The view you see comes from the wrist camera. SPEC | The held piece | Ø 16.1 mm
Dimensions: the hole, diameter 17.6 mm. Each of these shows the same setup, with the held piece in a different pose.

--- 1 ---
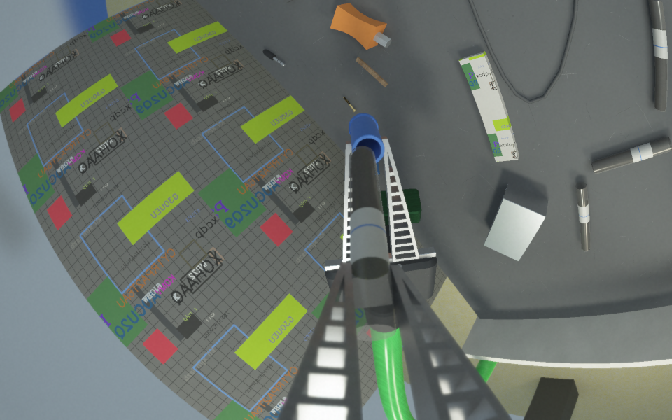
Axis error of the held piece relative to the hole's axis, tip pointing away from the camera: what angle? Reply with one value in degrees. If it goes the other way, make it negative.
-9
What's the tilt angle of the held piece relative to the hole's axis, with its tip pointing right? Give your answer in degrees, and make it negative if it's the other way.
2
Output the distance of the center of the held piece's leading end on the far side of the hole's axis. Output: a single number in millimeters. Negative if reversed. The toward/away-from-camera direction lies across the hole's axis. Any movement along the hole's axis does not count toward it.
-2.5
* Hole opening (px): [368, 150]
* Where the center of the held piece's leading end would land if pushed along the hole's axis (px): [360, 148]

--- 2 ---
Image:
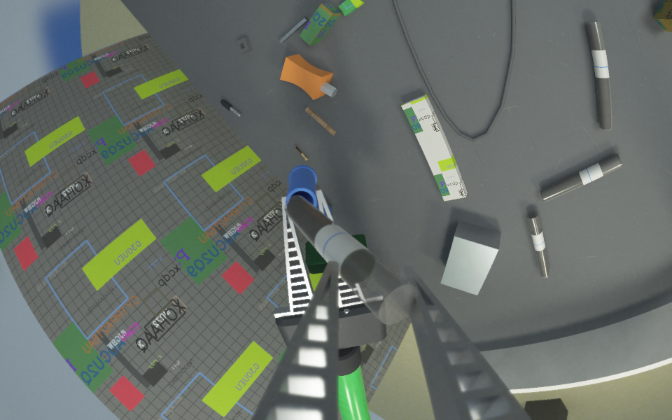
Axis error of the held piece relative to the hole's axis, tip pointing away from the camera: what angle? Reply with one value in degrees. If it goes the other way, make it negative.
7
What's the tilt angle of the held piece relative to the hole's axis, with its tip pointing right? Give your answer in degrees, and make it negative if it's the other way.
-19
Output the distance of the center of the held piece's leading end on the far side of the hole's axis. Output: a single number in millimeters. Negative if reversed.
-2.5
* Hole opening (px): [301, 202]
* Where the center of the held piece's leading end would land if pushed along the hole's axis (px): [296, 198]

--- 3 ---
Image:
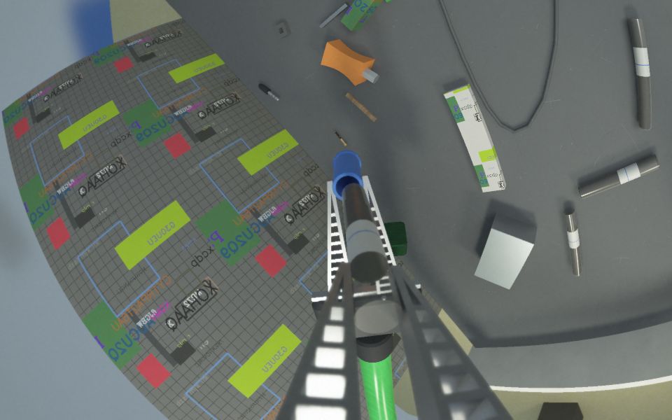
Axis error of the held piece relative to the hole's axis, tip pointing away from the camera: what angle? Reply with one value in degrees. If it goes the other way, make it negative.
3
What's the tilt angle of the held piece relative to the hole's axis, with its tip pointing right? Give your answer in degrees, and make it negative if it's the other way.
-3
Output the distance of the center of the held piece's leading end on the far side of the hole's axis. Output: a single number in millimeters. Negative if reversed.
0.7
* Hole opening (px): [347, 187]
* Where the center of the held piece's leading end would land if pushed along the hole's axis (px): [353, 187]

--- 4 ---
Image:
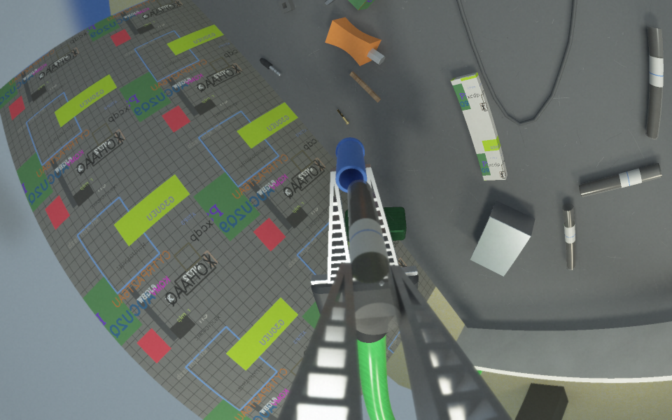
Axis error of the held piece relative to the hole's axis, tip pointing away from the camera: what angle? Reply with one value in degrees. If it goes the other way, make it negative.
8
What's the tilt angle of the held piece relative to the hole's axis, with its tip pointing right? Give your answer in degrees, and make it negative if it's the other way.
-1
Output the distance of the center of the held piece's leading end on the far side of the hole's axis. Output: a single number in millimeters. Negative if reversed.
2.1
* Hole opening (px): [351, 179]
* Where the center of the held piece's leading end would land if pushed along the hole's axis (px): [358, 181]

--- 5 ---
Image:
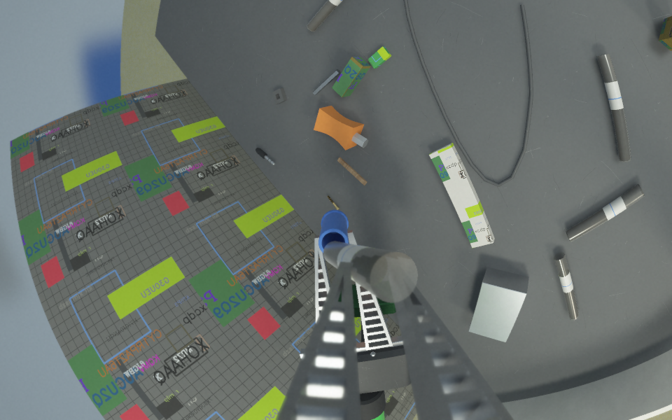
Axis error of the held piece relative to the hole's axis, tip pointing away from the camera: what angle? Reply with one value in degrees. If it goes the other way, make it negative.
18
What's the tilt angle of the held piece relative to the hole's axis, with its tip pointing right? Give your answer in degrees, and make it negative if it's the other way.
-10
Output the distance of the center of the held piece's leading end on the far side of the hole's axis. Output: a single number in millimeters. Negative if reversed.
2.5
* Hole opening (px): [333, 243]
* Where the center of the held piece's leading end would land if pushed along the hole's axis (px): [334, 246]

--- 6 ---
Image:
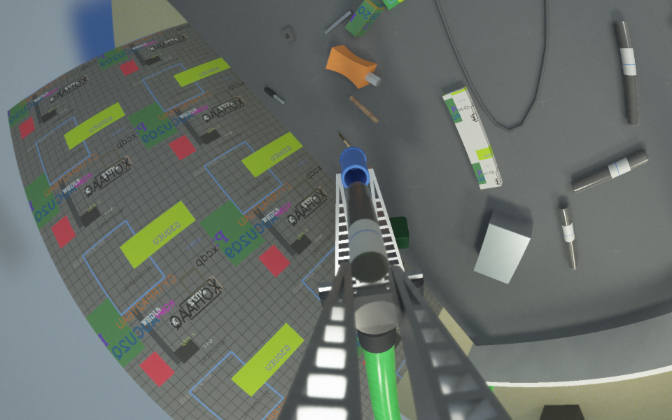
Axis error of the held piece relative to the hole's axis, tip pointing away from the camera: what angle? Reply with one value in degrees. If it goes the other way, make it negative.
1
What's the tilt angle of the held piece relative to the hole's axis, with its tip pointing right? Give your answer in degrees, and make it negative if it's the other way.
-1
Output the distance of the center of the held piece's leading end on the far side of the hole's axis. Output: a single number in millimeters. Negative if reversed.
-0.6
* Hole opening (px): [355, 178]
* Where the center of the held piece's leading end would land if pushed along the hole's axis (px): [355, 177]

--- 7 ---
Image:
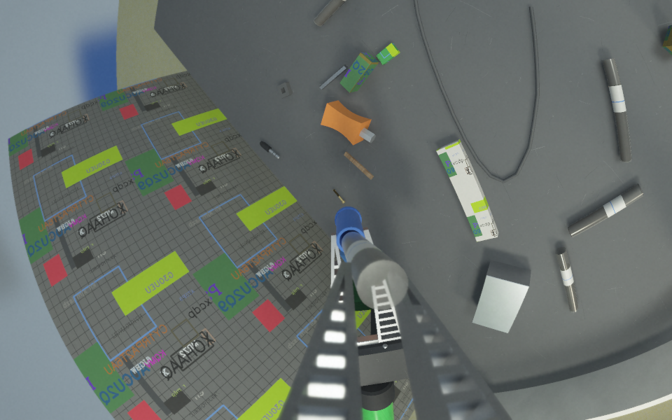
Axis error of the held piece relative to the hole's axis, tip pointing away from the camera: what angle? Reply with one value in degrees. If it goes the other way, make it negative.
15
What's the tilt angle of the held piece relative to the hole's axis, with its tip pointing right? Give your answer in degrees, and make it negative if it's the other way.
-4
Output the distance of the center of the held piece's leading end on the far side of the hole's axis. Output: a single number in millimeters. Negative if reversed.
-4.1
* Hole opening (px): [350, 240]
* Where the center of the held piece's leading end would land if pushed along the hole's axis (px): [351, 235]

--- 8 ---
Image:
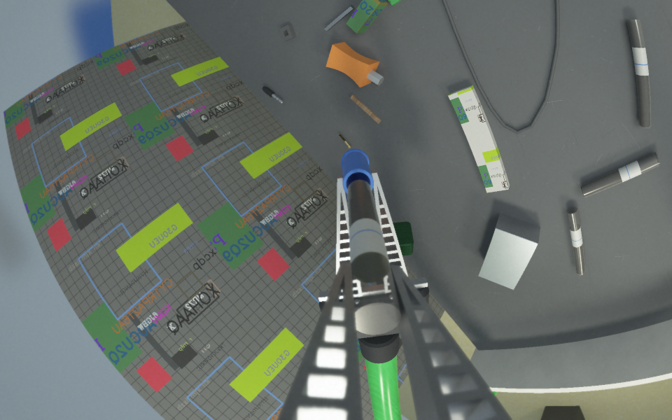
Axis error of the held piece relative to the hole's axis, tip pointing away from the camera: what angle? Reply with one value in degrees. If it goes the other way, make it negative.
0
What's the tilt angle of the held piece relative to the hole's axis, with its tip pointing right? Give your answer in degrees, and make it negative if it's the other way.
0
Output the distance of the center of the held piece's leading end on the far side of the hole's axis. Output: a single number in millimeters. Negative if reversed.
0.0
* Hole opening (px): [358, 183]
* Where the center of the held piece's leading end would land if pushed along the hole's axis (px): [358, 183]
